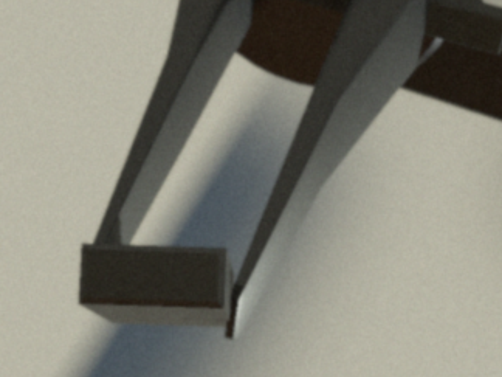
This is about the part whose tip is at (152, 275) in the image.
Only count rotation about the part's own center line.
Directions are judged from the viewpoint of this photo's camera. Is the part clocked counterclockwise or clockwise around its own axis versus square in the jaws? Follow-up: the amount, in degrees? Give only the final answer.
Counterclockwise, 14°
